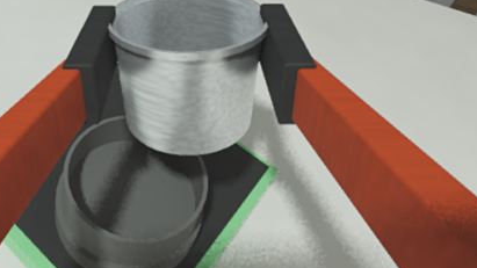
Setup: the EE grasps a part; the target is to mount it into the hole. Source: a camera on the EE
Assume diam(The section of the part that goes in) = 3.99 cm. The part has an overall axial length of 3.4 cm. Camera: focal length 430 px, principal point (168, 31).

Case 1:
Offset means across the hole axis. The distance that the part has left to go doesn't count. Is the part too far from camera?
Yes
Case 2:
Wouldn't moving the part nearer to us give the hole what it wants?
Yes
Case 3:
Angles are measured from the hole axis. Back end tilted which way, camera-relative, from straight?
Away from the camera.
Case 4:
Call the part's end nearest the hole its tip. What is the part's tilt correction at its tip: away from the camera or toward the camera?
The tip needs 9° away from the camera.
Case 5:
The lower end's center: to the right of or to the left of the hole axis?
Right
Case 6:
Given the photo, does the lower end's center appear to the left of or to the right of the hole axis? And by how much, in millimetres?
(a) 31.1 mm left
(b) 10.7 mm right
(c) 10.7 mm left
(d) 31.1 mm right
b
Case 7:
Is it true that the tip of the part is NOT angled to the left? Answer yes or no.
yes
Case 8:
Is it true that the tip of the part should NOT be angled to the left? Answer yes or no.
no
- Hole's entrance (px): (137, 171)
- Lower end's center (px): (188, 112)
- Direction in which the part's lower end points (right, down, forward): [0.03, 0.90, 0.44]
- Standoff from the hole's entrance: 25.3 mm
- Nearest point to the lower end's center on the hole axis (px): (149, 122)
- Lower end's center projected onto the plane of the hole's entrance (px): (172, 159)
